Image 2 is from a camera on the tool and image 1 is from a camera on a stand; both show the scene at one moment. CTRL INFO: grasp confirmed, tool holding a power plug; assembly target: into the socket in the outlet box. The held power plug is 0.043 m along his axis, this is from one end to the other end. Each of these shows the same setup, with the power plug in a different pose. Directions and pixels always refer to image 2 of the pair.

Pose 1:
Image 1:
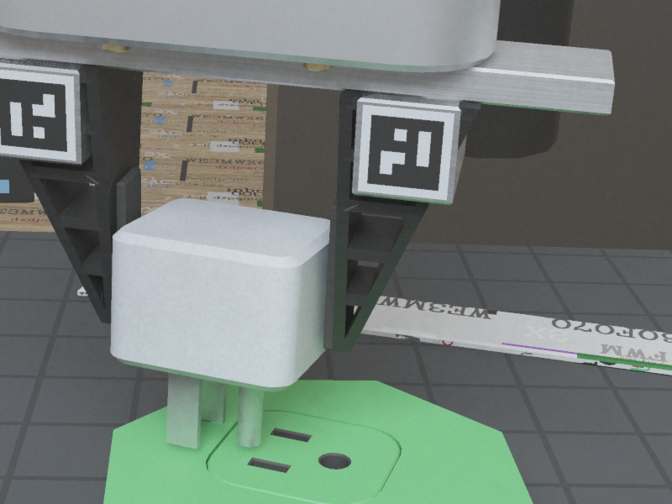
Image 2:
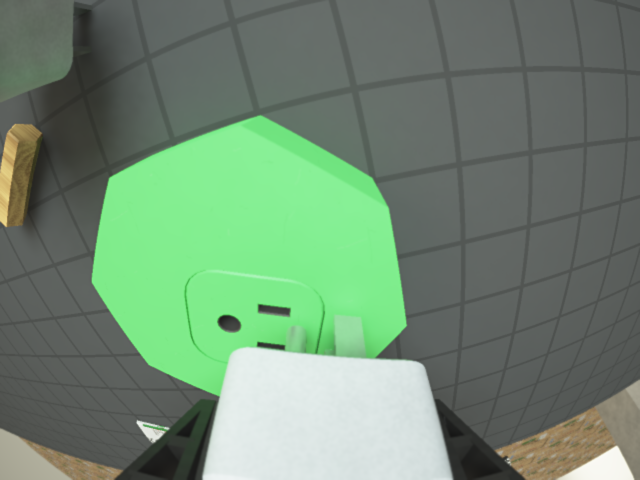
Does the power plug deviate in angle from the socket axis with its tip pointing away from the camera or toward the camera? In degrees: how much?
Toward, 3.7 degrees

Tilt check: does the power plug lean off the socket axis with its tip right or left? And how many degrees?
Left, 0.6 degrees

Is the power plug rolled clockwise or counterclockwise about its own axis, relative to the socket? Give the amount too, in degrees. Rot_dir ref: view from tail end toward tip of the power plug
Clockwise, 1.0 degrees

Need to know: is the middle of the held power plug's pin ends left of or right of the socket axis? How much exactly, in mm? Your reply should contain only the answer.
Right, 16.9 mm

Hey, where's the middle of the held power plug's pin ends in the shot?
[320, 333]

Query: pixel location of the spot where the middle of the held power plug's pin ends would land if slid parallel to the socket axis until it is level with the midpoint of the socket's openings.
[320, 331]

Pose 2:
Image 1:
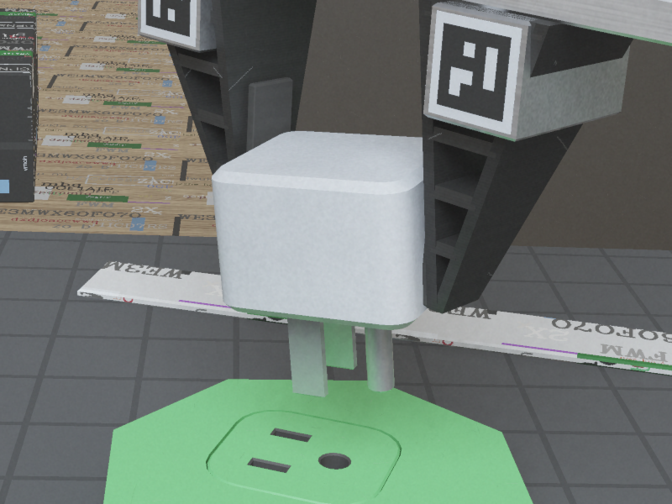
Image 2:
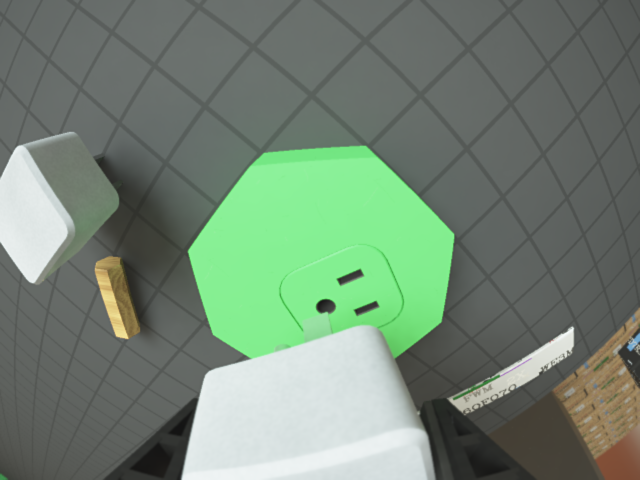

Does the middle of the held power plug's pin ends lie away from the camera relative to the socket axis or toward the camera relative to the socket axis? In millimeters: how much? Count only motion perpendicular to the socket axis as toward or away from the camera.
Toward, 0.8 mm

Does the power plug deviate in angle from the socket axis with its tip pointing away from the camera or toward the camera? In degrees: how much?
Away, 3.4 degrees

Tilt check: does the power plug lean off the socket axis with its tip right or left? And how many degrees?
Left, 6.0 degrees

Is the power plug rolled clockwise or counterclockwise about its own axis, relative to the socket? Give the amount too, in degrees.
Clockwise, 7.7 degrees

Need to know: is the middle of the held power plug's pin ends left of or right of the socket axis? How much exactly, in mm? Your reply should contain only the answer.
Left, 10.9 mm

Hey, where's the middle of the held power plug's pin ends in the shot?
[304, 342]

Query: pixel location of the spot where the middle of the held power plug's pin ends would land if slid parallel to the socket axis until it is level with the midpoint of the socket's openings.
[307, 298]

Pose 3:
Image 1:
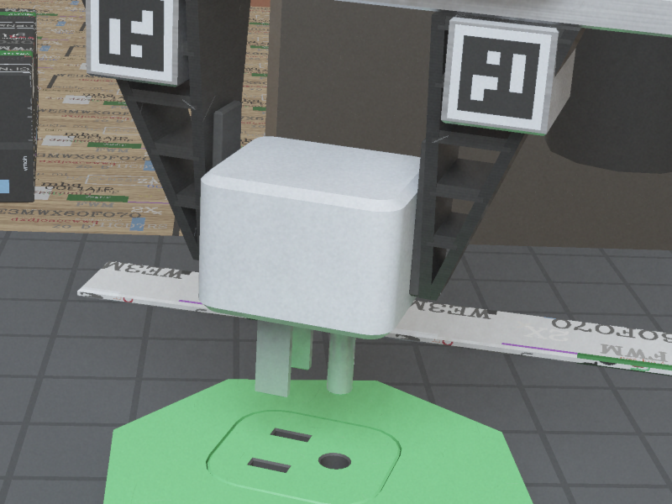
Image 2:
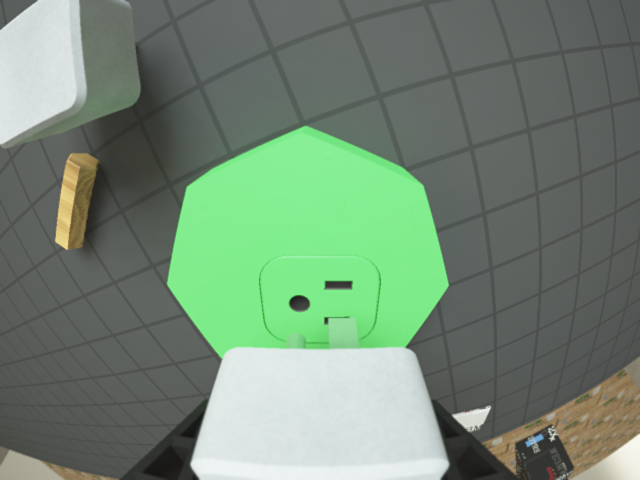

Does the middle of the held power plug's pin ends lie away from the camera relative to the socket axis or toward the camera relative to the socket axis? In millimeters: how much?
0.0 mm

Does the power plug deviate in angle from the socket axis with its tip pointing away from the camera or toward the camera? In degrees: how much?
0.0 degrees

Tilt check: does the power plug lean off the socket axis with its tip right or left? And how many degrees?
0.0 degrees

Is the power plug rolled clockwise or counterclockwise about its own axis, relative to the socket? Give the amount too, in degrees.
0.0 degrees

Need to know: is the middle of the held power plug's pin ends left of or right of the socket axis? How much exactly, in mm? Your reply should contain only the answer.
0.0 mm

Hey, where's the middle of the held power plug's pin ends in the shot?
[319, 338]

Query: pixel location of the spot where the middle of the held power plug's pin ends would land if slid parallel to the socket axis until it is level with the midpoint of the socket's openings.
[319, 303]

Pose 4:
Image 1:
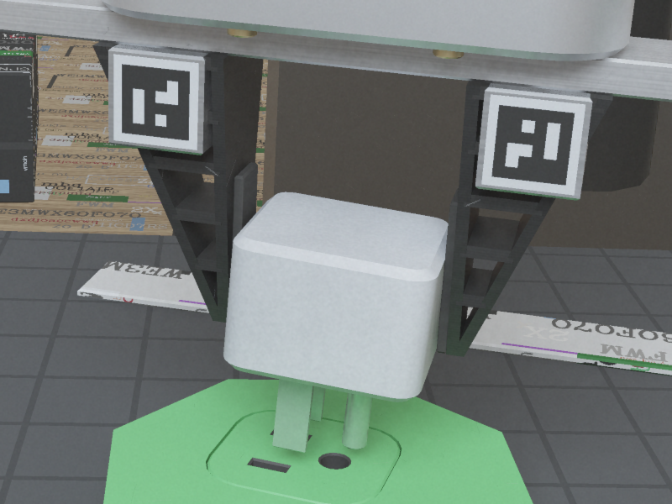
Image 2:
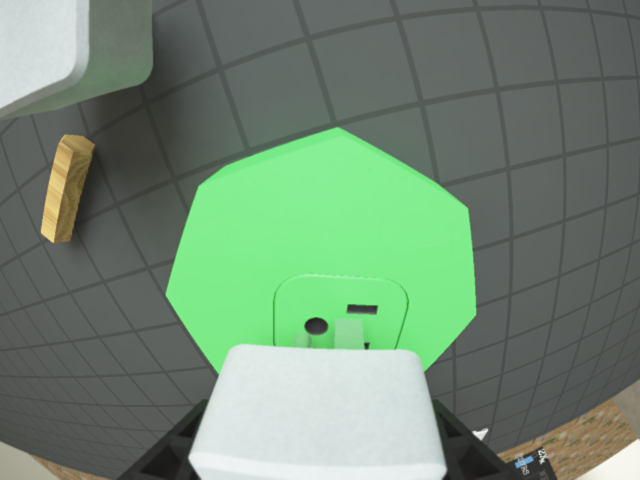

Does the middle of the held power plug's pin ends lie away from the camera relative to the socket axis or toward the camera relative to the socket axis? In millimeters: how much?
Away, 0.2 mm

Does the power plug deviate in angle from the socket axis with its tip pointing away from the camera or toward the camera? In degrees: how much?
Away, 0.4 degrees

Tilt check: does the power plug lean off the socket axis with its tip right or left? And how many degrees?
Right, 3.0 degrees

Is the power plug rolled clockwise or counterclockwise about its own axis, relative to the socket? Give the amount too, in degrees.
Counterclockwise, 4.7 degrees

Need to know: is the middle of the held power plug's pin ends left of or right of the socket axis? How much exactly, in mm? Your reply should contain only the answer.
Left, 3.3 mm

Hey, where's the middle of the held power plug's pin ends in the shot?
[326, 339]

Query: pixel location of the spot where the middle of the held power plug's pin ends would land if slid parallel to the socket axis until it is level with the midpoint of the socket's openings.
[326, 328]
